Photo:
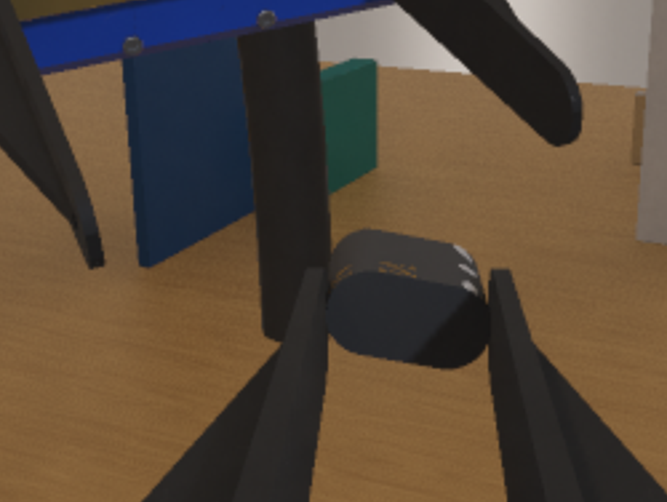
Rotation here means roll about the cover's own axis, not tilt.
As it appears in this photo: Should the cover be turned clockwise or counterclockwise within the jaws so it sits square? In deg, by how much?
Counterclockwise, 11.8°

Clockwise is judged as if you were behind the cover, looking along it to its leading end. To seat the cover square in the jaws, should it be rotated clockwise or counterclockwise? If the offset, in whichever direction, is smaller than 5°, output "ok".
Counterclockwise

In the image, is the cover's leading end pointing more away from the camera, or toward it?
Away
